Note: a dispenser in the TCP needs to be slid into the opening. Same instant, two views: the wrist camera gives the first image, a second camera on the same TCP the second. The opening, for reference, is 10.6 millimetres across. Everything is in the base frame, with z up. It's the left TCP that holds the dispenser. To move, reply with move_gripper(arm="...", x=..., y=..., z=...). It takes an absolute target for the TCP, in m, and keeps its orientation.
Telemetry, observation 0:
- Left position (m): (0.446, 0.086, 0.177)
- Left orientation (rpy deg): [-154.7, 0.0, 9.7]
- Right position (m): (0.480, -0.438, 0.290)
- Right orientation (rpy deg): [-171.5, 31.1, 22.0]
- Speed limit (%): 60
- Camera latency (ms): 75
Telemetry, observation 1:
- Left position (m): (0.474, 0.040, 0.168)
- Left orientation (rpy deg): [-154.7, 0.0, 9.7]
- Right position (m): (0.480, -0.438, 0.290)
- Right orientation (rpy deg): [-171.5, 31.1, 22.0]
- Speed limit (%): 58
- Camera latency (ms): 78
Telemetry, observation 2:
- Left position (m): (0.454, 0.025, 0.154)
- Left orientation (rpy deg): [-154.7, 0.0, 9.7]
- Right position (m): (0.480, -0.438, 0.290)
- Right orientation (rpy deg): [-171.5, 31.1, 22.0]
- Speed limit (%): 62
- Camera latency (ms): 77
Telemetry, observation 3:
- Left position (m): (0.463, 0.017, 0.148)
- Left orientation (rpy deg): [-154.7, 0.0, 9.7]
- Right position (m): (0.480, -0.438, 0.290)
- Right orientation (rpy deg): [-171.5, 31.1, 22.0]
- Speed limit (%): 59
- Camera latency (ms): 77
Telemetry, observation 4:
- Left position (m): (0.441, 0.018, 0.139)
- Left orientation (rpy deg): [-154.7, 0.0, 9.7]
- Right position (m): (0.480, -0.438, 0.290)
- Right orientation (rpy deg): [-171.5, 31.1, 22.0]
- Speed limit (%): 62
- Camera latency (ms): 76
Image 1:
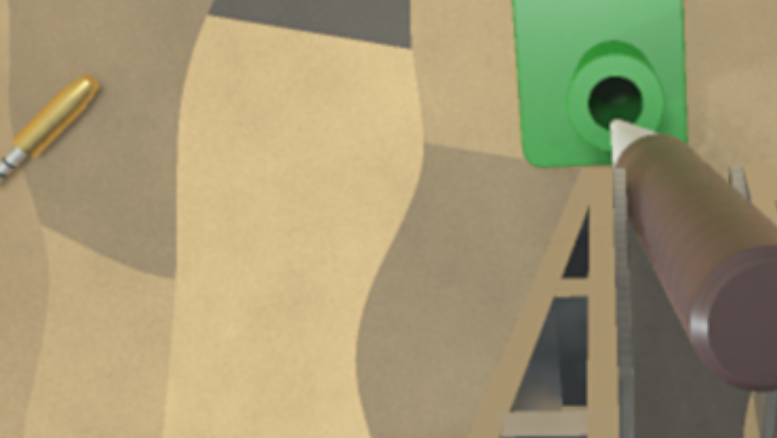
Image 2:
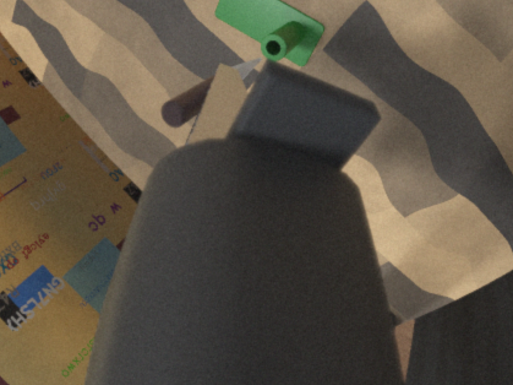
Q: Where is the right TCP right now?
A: (0.480, -0.438, 0.290)

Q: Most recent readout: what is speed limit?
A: 62%

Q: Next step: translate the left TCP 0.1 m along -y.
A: move_gripper(arm="left", x=0.441, y=-0.082, z=0.139)

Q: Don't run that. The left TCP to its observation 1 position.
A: move_gripper(arm="left", x=0.474, y=0.040, z=0.168)
